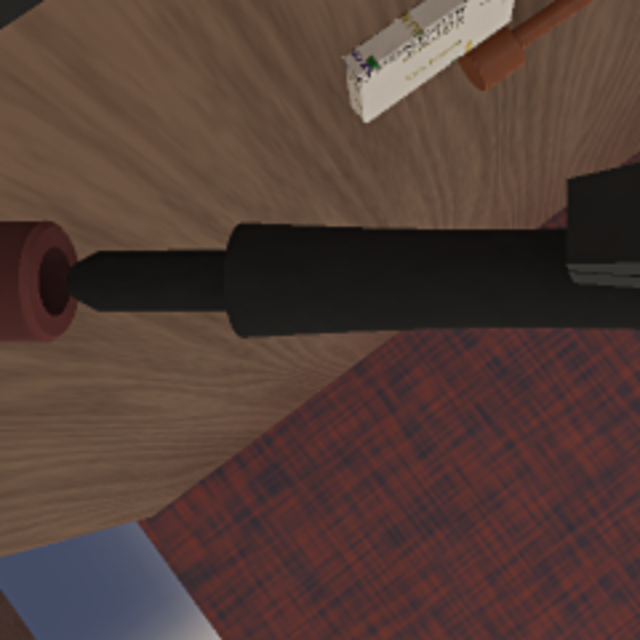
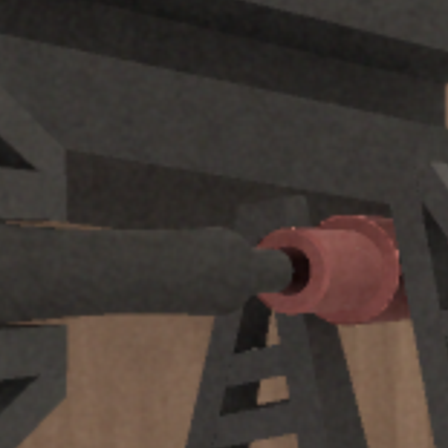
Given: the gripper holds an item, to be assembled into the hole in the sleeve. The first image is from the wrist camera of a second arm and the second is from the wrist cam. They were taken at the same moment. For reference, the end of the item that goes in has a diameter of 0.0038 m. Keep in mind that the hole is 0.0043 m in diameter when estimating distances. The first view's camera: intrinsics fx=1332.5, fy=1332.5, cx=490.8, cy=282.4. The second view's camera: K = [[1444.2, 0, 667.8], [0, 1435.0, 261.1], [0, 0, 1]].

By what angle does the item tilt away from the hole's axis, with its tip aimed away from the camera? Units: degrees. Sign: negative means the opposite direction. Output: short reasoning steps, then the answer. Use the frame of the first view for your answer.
Tip at [74, 281]
20 mm back along its center line: [390, 279]
If it were straight, that would be at [390, 279]
The difference has a component of 0.0 px nearer to the camera
At about 3.83 px/mm, that's 0.0 / 3.83 = 0.0 mm
Its tail end leans asin(0.0 / 20) = 0° that way
So: 0
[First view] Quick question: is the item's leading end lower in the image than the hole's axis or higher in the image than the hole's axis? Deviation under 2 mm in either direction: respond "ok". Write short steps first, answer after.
Tip at [74, 281], hole at [55, 281]
Gap along the axis ≈ 1.3 mm
Pushed straight in, it lands at [55, 281]
Its miss has a component of 0.0 px toward the top of the picture
Scale that way ≈ 16.13 px/mm
Offset = 0.0 / 16.13 = 0.0 mm
So: ok
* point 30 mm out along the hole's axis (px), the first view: [535, 278]
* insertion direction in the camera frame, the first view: [-0.99, 0.01, 0.15]
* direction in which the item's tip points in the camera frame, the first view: [-0.99, 0.01, 0.15]
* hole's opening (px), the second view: [288, 270]
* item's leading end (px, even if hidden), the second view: [281, 270]
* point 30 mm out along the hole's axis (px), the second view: [78, 272]
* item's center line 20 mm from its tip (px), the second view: [151, 272]
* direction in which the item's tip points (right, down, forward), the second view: [0.20, 0.00, 0.98]
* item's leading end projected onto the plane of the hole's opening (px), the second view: [288, 270]
